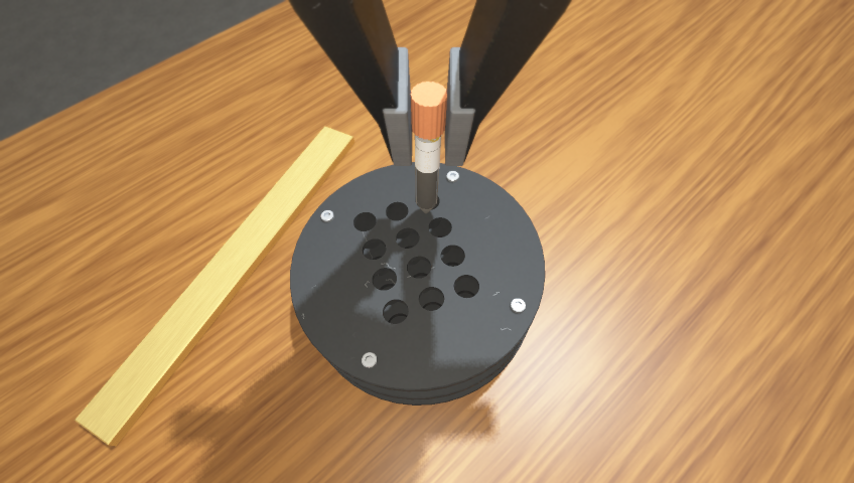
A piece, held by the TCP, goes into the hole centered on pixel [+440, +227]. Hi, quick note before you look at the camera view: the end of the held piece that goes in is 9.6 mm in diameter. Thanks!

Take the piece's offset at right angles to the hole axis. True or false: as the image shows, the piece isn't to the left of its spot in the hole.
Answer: False
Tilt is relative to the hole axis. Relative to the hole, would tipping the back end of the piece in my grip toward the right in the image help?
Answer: No
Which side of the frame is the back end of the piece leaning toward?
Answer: Right
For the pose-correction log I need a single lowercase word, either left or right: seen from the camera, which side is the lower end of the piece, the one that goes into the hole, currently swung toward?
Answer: left
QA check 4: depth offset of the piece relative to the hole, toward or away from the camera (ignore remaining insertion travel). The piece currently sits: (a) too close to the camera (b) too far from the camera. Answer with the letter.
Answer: b
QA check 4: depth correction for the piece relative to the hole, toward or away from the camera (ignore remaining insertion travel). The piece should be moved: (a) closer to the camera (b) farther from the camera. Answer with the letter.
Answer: a
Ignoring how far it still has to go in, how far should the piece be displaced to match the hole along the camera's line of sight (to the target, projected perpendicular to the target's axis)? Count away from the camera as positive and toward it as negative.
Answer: -8.0 mm
